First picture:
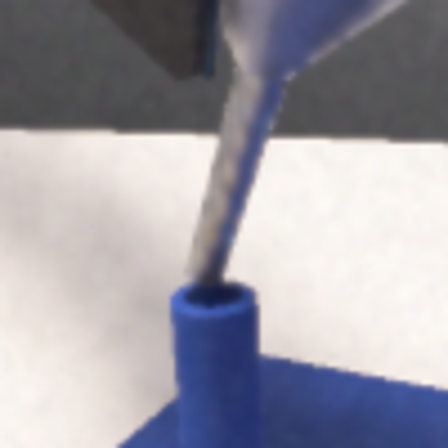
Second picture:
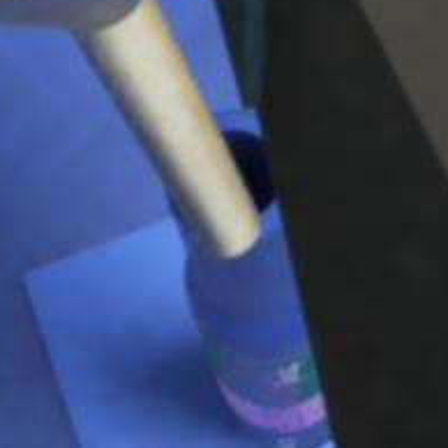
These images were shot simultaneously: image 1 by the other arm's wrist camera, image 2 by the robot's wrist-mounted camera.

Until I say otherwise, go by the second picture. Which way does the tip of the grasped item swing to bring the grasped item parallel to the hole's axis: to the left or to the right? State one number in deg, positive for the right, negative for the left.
-8

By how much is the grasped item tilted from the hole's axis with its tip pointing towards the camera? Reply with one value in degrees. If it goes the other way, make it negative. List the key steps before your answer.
Tip at (228, 228)
30 mm back along its center line: (117, 23)
If it were straight, that would be at (196, 116)
The difference has a component of 118.5 px further from the camera
At about 12.44 px/mm, that's 118.5 / 12.44 = 9.5 mm
Its top leans asin(9.5 / 30) = 18° that way, so its tip points nearer to the camera
So: 18

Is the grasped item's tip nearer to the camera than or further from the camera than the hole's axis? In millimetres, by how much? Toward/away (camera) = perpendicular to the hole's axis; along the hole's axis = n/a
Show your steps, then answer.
The second picture: tip at (228, 228), hole at (232, 175)
The first picture: tip at (204, 274), hole at (213, 295)
Let g be the gap along the axis, d the offset away from the second picture's camera, and s the offset to the right in the second picture
s ≈ -1.5 mm
In the second picture it looks -4.4 mm out along the axis: 0.3 g + 0.95 d + 0.01 s = -4.4
In the first picture it looks 3.1 mm out along the axis: 0.92 g - 0.34 d - 0.21 s = 3.1
Solving: g = 1.2 mm, d = -5.0 mm
So: Nearer, 5.0 mm

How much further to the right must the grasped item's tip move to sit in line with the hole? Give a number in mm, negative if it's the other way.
1.5
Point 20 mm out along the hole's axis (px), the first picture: (206, 160)
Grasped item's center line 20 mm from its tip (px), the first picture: (238, 157)
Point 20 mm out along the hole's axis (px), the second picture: (213, 100)
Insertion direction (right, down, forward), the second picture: [0.16, 0.46, 0.87]
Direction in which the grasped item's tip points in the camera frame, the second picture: [0.35, 0.67, 0.66]
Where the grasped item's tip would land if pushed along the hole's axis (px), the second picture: (229, 232)
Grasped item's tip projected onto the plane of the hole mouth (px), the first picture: (204, 282)

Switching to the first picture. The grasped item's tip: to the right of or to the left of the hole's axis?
Left

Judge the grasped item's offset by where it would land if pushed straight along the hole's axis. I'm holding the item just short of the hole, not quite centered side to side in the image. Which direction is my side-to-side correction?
Rightward.
